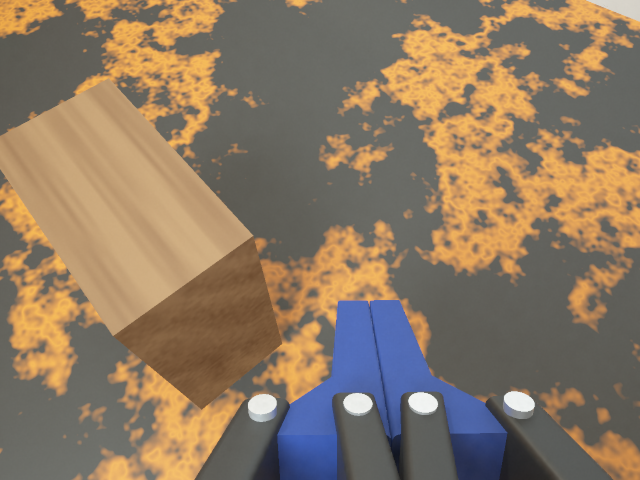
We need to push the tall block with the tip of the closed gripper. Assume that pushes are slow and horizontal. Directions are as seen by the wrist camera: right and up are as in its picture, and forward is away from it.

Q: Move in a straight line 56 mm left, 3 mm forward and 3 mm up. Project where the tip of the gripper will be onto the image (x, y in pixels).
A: (136, 319)

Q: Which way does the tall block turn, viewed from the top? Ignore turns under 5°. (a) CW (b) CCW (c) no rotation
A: a
